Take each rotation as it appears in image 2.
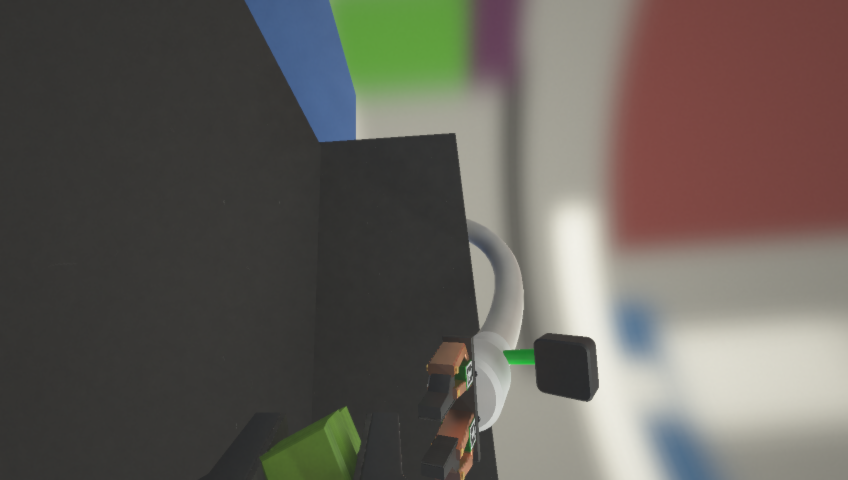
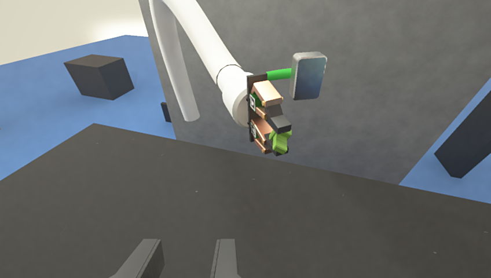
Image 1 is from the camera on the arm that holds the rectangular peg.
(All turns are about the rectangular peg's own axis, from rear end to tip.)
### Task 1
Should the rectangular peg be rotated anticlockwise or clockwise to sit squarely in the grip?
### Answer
Anticlockwise

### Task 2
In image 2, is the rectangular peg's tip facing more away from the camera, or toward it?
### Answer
Toward

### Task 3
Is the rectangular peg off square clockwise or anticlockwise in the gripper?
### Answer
Clockwise
